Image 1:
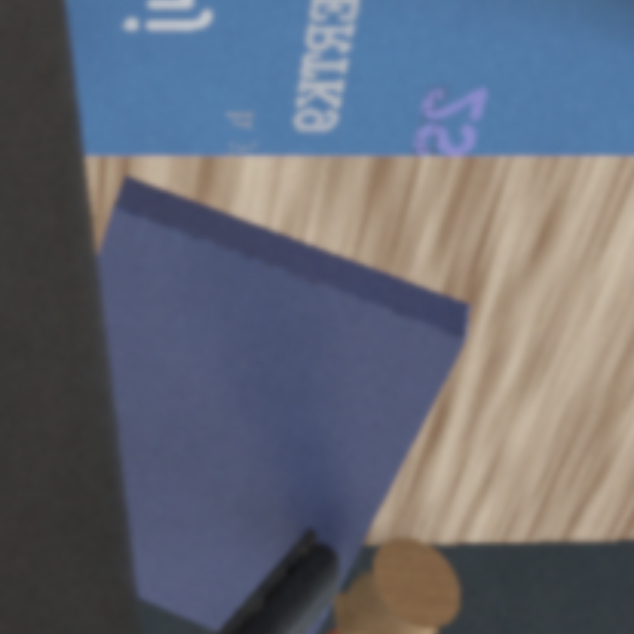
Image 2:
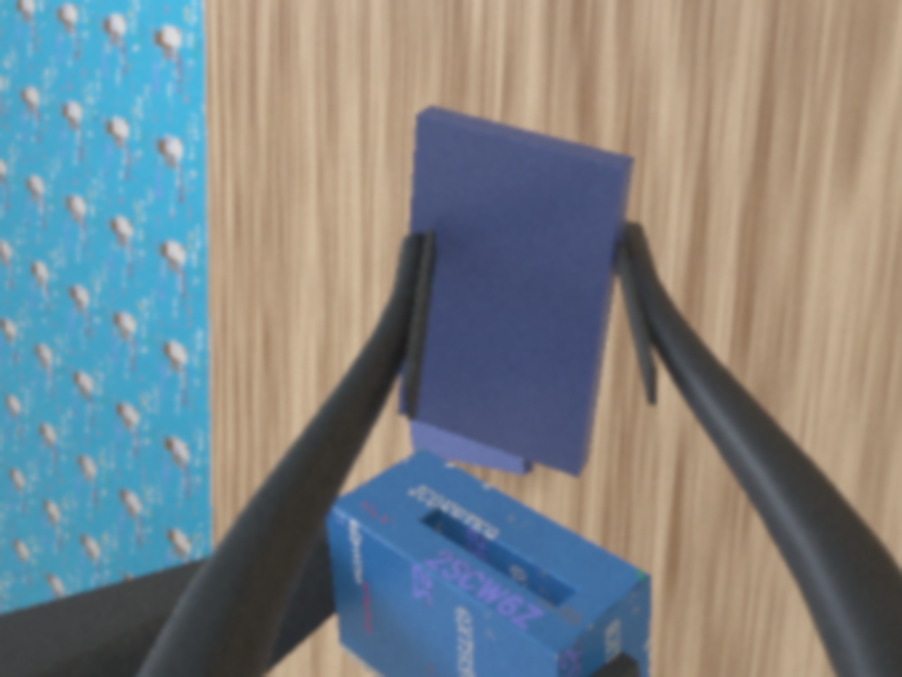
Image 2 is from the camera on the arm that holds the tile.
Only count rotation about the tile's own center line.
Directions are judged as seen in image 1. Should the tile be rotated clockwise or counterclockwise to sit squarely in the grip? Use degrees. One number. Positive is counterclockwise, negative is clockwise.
-25
